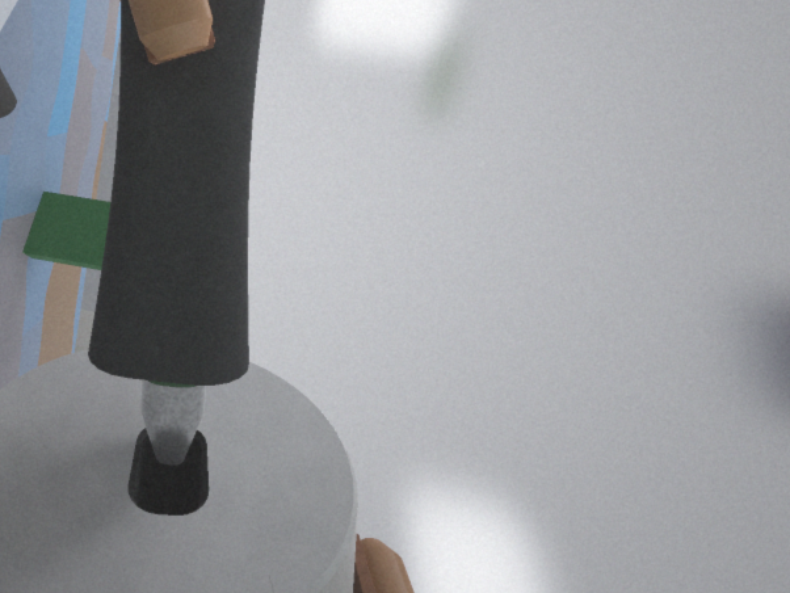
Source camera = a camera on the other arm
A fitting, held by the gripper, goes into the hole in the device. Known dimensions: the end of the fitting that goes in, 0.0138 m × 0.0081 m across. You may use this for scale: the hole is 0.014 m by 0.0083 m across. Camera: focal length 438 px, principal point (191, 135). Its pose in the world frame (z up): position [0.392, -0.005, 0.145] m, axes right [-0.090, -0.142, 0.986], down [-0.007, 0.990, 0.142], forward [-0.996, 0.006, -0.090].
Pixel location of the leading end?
(171, 447)
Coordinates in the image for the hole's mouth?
(170, 462)
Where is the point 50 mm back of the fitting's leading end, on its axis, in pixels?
(195, 73)
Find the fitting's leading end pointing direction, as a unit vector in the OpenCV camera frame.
[-0.06, 1.00, -0.03]
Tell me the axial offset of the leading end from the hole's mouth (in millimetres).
0.2 mm
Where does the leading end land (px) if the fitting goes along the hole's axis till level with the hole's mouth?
(171, 449)
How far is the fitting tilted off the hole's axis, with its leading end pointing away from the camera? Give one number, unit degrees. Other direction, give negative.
-1.4
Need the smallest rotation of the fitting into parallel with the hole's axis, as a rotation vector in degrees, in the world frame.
[0, 0, 1]
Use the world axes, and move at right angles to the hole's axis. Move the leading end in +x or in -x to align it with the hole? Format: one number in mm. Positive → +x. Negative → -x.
2.4
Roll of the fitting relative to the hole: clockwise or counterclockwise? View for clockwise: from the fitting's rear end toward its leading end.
Clockwise
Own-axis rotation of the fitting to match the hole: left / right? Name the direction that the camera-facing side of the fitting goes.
Right
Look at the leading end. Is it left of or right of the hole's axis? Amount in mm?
Right, 0.1 mm
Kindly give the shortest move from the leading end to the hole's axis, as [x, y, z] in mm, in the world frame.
[2.4, 0.0, 0.2]
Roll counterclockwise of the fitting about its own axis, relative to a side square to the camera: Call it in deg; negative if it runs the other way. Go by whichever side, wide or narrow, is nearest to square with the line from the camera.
-4.4
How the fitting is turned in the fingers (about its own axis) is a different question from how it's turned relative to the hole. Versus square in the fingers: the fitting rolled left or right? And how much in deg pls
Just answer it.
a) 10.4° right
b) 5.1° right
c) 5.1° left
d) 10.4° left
c
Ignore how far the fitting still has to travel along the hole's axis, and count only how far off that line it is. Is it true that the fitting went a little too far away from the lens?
Yes
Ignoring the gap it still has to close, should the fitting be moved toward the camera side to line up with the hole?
Yes
